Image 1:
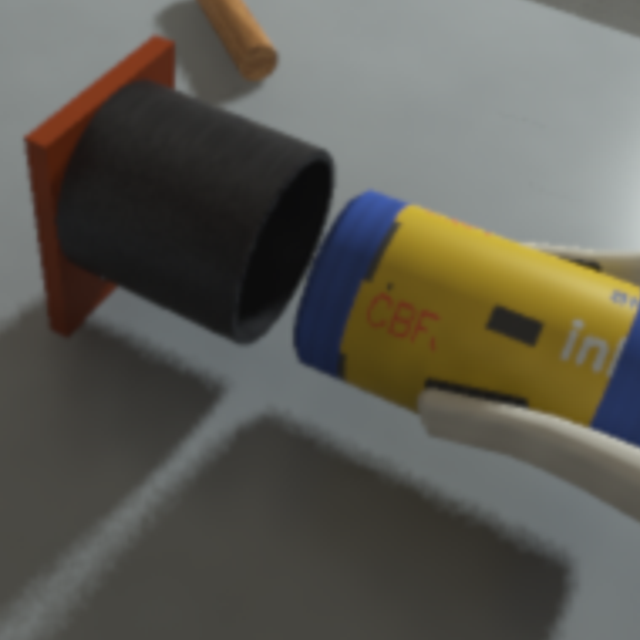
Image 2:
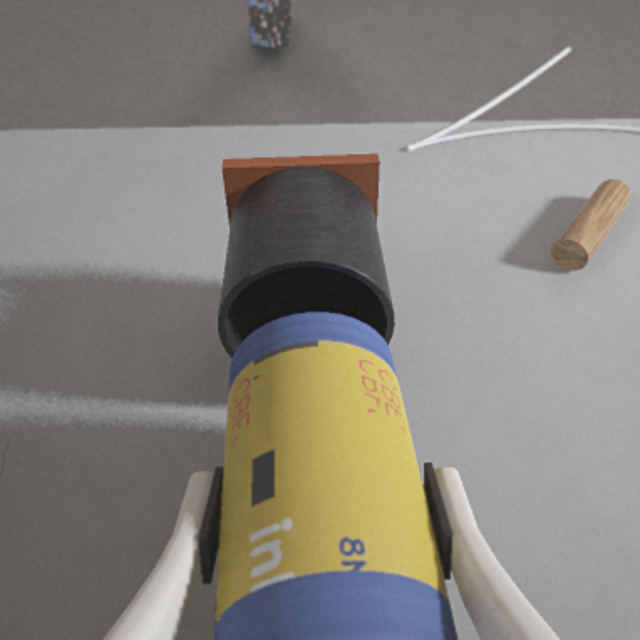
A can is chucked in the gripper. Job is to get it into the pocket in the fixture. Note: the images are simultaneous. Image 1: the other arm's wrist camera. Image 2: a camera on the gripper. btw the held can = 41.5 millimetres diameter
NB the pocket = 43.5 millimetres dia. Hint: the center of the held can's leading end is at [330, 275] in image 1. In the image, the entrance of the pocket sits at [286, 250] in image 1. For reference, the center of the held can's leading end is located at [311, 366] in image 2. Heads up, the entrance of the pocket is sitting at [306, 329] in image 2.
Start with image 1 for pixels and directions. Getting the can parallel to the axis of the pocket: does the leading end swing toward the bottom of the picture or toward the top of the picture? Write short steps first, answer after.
Leading end at [330, 275]
50 mm back along its center line: [548, 362]
If it were straight, that would be at [544, 370]
The difference has a component of 9.0 px toward the top of the picture
At about 4.83 px/mm, that's 9.0 / 4.83 = 1.9 mm
Its tail end leans asin(1.9 / 50) = 2° that way, so its leading end points toward the bottom of the picture
So: up

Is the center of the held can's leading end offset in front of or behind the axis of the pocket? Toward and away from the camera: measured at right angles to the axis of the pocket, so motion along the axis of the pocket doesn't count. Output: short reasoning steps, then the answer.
Image 1: leading end at [330, 275], pocket at [286, 250]
Image 2: leading end at [311, 366], pocket at [306, 329]
Let g be the gap along the axis, d the offset away from image 1's camera, and s the offset downward in image 1
s ≈ 1.2 mm
In image 1 it looks 11.2 mm out along the axis: 0.96 g + 0.29 d = 11.2
In image 2 it looks 0.9 mm across the axis (right is positive): 0.7 d - 0.72 s = 0.9
Solving: g = 10.9 mm, d = 2.5 mm
So: behind

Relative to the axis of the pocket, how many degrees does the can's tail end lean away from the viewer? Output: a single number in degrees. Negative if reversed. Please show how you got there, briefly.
If it were straight, the can would be seen about 76° from end-on
It's seen about 77° from end-on
Its tail end leans 77 - 76 = 1° away from the viewer, so its leading end points toward the viewer
So: +1
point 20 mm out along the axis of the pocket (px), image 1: [367, 285]
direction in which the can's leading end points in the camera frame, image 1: [-0.88, -0.37, 0.31]
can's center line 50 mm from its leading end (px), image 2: [328, 564]
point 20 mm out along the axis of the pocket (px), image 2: [308, 388]
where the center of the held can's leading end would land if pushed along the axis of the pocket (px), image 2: [310, 336]
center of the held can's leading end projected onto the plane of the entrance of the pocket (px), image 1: [287, 256]
